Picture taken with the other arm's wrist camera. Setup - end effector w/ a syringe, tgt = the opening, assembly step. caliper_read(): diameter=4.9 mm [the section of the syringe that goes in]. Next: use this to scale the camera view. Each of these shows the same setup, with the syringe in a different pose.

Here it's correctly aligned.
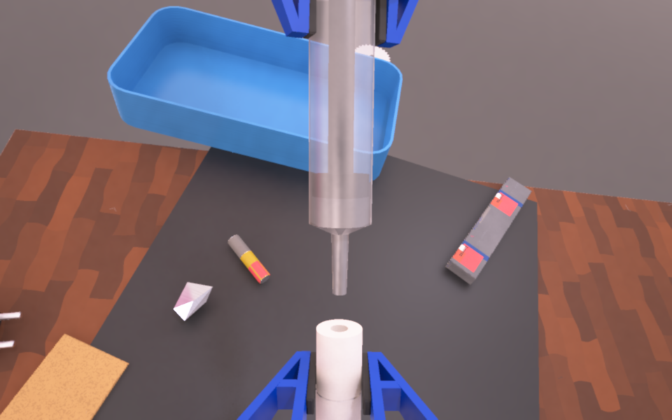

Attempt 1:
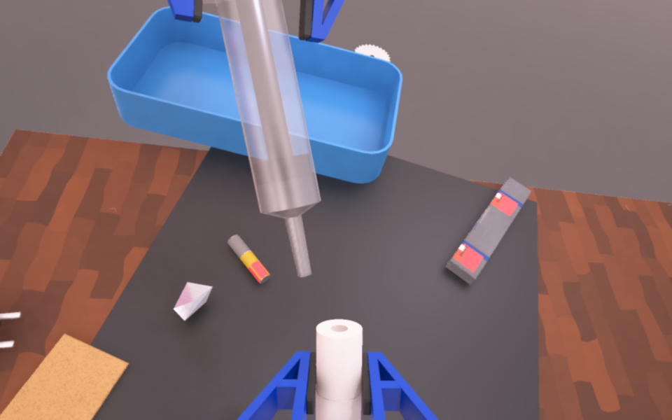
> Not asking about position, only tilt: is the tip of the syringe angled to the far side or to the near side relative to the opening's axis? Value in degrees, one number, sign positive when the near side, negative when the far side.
+2
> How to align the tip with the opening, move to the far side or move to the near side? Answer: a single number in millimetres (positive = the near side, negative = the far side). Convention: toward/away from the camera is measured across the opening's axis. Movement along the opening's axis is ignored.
+2.7

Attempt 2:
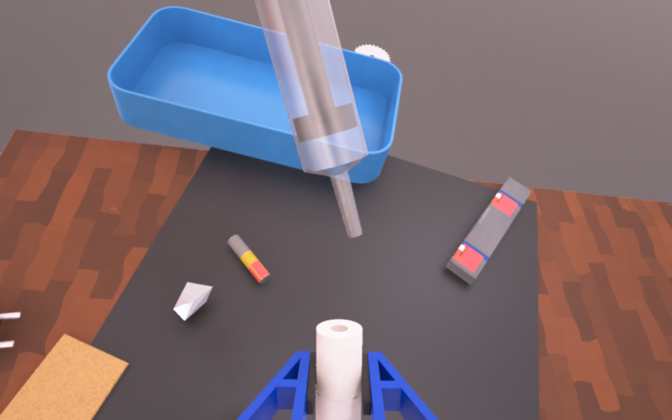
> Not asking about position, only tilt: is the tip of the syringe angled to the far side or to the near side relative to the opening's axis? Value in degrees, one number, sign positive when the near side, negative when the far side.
-5
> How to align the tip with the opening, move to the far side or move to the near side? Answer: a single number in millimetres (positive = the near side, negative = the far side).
-3.6

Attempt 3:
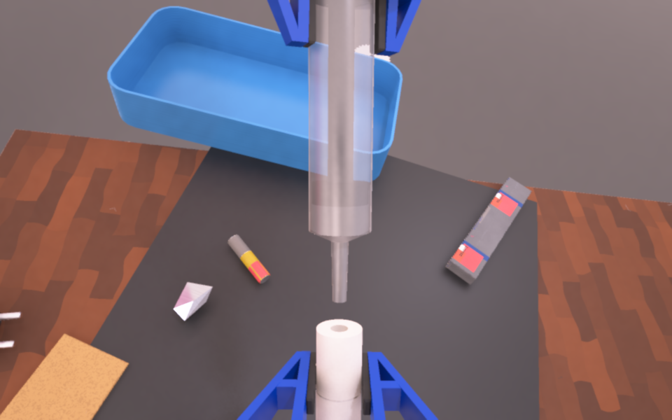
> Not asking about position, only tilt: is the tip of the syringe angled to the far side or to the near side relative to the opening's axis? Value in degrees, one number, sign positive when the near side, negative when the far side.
0
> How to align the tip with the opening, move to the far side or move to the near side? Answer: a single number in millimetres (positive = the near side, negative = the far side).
0.0
